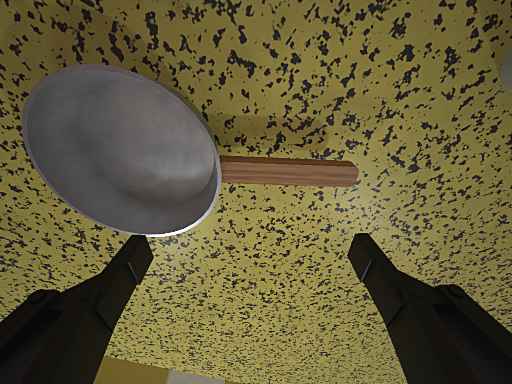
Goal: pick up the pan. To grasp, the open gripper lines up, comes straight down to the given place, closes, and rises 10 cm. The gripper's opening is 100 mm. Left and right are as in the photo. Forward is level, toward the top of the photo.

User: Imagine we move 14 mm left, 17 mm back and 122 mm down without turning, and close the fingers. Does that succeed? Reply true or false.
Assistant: false
